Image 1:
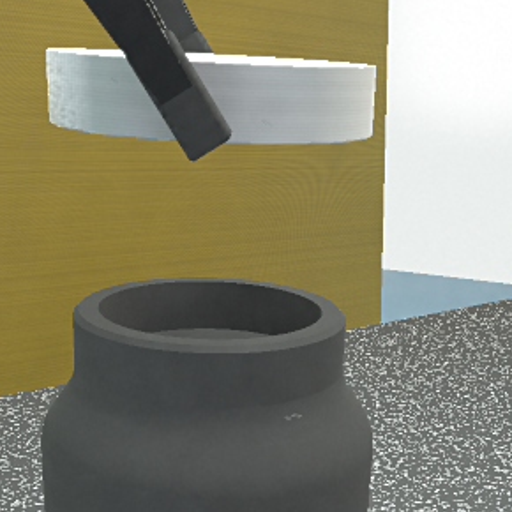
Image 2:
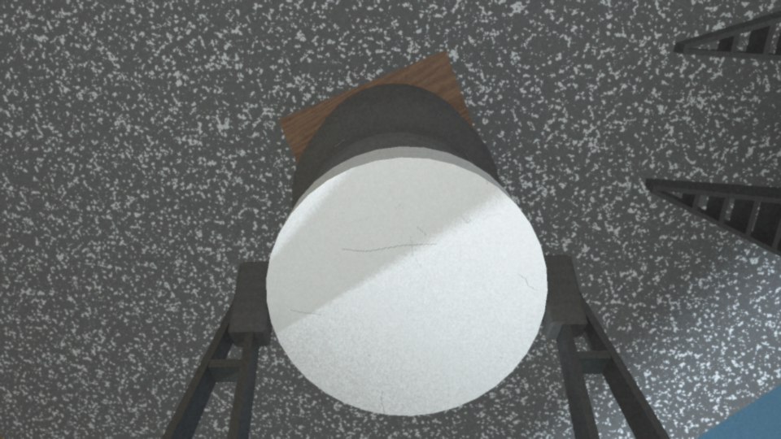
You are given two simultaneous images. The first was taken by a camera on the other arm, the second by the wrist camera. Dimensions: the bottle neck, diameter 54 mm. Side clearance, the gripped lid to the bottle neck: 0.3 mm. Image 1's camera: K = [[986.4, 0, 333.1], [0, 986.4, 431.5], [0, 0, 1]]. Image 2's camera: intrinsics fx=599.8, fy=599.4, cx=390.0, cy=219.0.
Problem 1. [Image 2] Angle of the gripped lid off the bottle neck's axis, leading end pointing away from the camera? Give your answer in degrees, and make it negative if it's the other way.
0
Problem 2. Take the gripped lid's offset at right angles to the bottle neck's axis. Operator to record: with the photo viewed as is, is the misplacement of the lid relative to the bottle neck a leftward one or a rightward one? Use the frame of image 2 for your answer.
Rightward
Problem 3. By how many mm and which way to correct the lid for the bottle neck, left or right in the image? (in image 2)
1.3 mm left
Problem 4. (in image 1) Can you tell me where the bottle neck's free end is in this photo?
[211, 307]
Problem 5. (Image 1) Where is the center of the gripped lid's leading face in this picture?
[214, 126]
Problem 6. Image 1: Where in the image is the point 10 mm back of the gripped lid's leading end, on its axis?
[214, 69]
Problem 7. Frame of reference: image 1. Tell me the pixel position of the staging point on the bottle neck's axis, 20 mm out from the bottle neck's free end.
[212, 206]
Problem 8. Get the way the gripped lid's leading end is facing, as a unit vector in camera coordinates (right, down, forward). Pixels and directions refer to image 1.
[-0.05, 0.93, 0.37]
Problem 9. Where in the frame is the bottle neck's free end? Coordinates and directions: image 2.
[397, 227]
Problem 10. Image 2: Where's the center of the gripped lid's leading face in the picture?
[405, 273]
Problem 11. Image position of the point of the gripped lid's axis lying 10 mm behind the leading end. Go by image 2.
[406, 291]
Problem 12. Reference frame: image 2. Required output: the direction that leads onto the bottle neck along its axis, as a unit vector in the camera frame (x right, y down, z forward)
[0.00, -0.29, 0.96]
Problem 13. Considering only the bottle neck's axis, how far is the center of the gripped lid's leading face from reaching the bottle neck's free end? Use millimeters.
34.7 mm
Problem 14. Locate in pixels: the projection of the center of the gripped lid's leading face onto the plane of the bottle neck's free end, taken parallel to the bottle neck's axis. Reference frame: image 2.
[401, 227]
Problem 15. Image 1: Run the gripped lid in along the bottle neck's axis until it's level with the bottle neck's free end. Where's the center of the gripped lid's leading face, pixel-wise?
[212, 309]
